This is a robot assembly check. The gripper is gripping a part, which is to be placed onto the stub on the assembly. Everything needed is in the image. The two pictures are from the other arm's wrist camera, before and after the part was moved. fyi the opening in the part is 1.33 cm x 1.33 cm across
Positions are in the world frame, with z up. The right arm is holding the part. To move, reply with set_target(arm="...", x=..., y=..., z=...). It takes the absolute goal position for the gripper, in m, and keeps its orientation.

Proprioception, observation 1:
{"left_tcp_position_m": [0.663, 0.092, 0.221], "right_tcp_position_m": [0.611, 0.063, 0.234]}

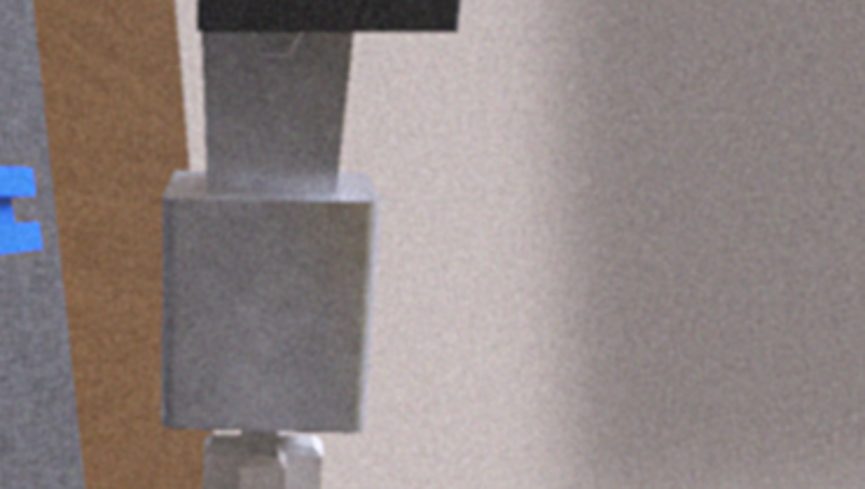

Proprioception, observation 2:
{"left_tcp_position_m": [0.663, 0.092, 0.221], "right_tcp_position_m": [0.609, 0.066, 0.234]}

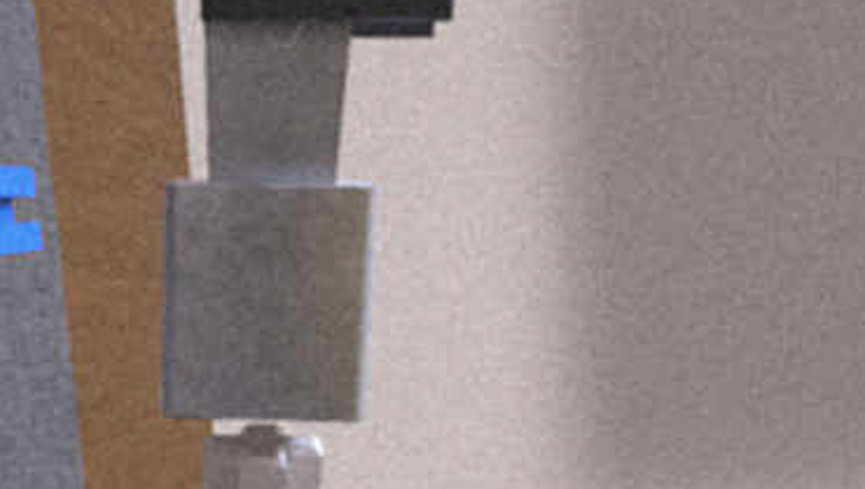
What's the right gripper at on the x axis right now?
0.609
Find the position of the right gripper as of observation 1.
[0.611, 0.063, 0.234]
